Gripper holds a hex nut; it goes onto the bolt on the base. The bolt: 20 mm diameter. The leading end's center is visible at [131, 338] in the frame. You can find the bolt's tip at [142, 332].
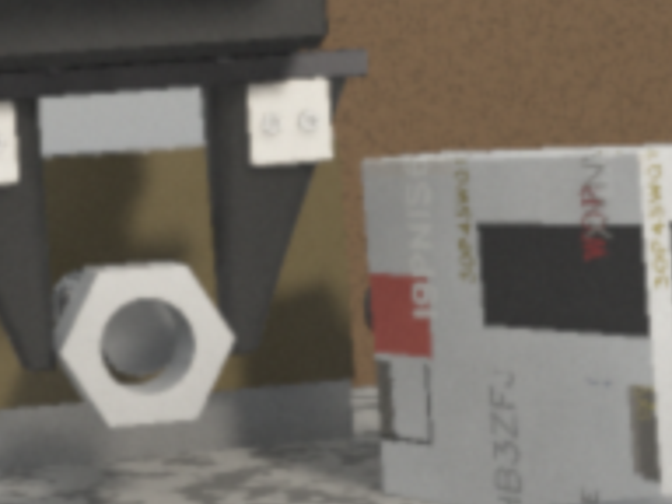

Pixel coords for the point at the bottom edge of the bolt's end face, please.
[142, 373]
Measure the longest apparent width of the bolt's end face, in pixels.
81 px
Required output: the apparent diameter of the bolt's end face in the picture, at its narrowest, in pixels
79 px
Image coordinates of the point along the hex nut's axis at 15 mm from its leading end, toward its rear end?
[145, 345]
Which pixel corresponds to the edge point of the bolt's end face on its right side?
[182, 332]
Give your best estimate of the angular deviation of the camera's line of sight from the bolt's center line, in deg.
13 degrees
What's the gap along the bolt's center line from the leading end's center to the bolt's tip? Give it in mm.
Unclear from nearly end-on: about 0 to 23 mm. A look from the side would help.
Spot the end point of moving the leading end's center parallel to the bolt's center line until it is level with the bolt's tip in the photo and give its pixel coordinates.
[121, 333]
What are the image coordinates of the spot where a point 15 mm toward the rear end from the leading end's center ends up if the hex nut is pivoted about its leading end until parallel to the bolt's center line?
[145, 345]
